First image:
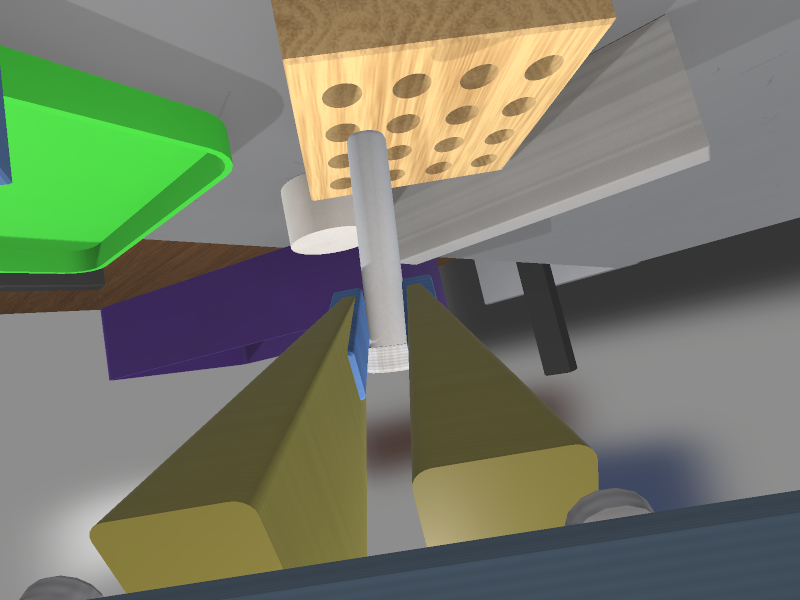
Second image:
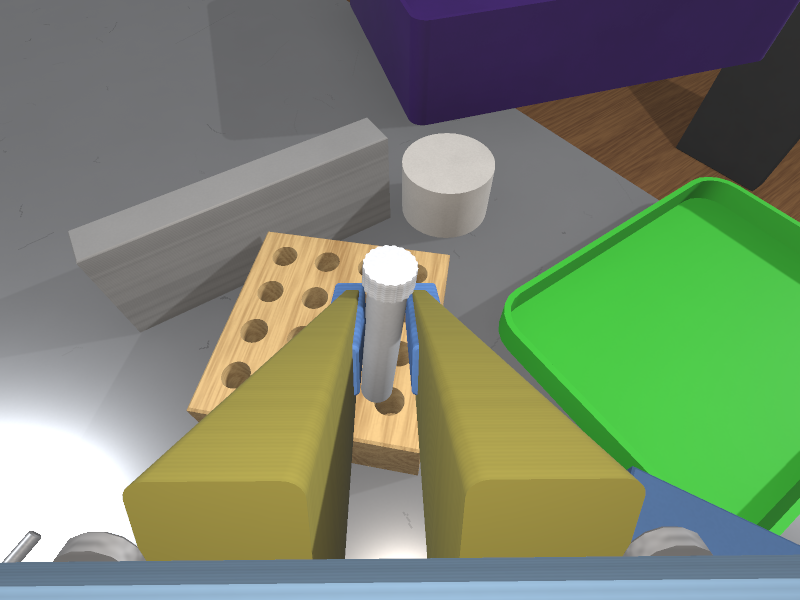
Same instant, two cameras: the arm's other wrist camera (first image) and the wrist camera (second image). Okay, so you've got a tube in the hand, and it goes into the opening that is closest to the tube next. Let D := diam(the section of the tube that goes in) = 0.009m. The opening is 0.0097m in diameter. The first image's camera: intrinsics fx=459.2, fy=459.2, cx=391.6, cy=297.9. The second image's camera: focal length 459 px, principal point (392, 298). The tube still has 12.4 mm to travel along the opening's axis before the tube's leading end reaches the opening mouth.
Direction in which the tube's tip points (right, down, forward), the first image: [-0.12, -0.99, 0.05]

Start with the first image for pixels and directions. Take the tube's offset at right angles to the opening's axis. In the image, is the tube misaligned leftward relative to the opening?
No

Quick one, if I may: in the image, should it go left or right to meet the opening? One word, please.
left
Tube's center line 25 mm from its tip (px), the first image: (378, 245)
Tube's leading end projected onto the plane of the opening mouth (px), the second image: (378, 405)

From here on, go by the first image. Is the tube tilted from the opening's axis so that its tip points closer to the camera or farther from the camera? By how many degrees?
5 degrees closer

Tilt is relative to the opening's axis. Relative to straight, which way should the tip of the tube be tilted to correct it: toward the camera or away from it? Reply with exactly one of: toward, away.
away

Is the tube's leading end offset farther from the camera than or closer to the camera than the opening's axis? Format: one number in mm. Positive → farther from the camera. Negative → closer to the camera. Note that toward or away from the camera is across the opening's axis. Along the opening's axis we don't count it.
-1.8

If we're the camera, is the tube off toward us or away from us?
toward us
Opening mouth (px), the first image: (342, 96)

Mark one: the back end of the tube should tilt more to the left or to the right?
right
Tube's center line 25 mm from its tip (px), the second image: (381, 342)
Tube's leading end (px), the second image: (376, 389)
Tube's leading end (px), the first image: (365, 137)
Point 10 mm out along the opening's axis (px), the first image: (350, 135)
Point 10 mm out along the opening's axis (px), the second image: (388, 388)
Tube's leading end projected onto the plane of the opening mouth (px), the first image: (355, 88)
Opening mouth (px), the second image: (389, 400)
